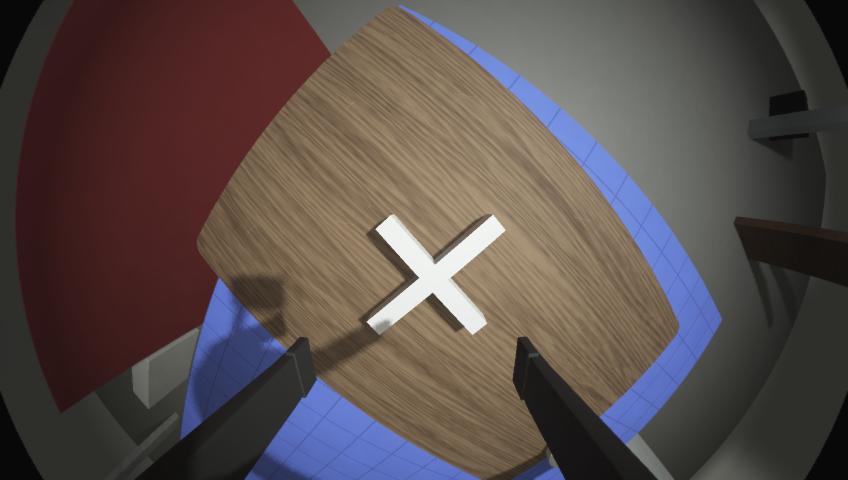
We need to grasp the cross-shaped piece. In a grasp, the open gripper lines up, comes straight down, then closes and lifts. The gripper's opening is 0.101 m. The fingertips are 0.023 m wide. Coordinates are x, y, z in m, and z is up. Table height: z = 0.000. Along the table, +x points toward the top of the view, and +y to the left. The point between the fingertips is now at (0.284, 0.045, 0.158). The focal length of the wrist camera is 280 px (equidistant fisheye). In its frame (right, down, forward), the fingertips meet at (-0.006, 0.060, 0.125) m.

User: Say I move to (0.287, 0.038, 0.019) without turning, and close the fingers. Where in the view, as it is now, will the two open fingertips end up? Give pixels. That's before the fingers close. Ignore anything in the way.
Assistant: (375, 281) and (481, 278)

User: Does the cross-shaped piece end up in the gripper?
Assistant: Yes.

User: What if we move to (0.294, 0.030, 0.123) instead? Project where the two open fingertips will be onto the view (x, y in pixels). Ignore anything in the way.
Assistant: (355, 318) and (525, 314)

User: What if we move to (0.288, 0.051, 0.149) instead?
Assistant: (307, 343) and (499, 345)
